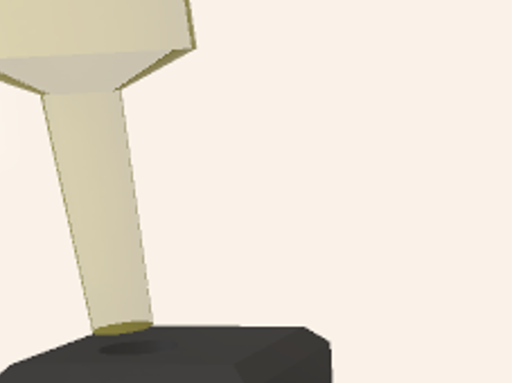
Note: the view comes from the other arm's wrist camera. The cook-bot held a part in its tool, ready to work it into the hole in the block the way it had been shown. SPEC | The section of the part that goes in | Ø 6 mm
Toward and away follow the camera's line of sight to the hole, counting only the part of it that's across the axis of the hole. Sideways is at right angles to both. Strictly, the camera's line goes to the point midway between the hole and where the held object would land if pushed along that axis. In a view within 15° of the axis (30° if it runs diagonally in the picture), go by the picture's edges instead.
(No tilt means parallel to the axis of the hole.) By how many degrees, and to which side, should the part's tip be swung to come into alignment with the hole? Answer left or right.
4 degrees, left
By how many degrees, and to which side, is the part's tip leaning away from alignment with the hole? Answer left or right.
4 degrees, right
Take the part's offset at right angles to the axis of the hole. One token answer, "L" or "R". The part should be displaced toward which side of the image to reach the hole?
R
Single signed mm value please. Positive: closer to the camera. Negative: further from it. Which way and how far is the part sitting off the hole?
-2.4
